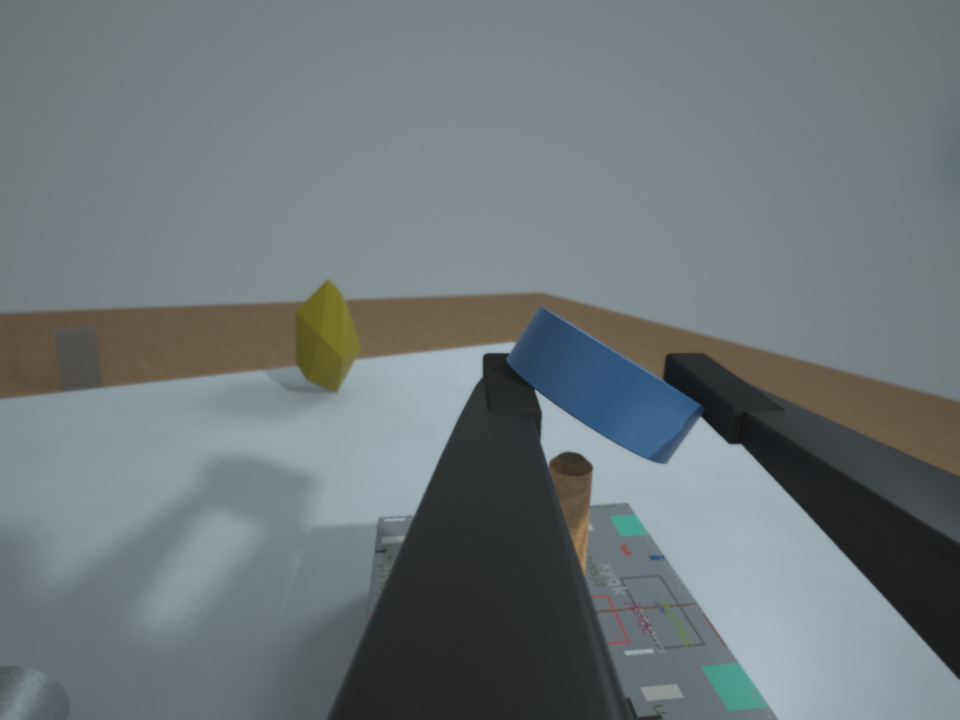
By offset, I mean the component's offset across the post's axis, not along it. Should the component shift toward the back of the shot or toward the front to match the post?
Toward the back
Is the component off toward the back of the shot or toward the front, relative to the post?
Toward the front
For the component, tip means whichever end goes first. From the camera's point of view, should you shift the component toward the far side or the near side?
The far side
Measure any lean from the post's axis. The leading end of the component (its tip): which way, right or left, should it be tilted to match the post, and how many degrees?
Right, 29°
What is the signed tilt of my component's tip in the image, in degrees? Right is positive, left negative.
-29°
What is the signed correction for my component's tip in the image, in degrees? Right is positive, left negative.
29°
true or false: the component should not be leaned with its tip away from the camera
false
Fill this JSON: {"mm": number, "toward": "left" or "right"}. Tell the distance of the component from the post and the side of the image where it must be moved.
{"mm": 2, "toward": "left"}
